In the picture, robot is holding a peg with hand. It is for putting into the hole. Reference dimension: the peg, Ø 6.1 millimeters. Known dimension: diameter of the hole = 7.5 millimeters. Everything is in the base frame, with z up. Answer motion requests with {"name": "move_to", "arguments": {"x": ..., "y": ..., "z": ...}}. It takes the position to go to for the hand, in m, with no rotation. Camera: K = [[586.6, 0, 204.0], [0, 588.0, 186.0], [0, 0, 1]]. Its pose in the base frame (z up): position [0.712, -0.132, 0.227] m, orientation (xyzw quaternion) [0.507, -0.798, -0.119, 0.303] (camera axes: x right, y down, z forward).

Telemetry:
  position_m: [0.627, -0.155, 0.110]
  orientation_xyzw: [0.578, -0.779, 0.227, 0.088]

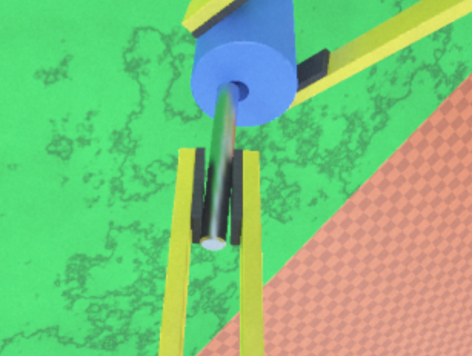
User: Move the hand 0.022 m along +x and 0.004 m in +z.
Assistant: {"name": "move_to", "arguments": {"x": 0.649, "y": -0.155, "z": 0.114}}
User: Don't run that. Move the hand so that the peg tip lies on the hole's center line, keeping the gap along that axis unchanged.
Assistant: {"name": "move_to", "arguments": {"x": 0.623, "y": -0.156, "z": 0.110}}
